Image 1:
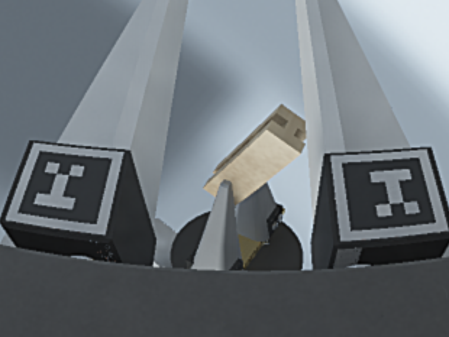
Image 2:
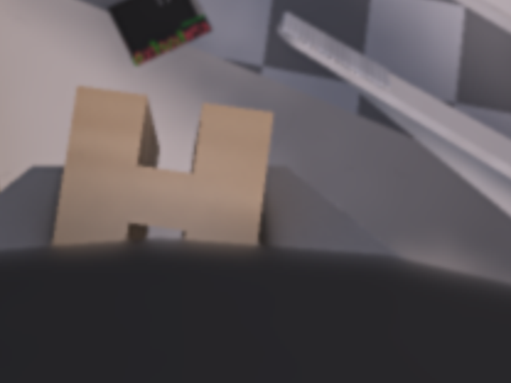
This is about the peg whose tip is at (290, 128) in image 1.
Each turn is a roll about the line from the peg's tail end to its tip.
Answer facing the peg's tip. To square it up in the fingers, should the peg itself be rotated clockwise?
Yes

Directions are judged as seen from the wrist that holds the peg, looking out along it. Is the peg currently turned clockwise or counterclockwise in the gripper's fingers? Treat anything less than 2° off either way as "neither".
Clockwise

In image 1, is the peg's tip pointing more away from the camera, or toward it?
Toward
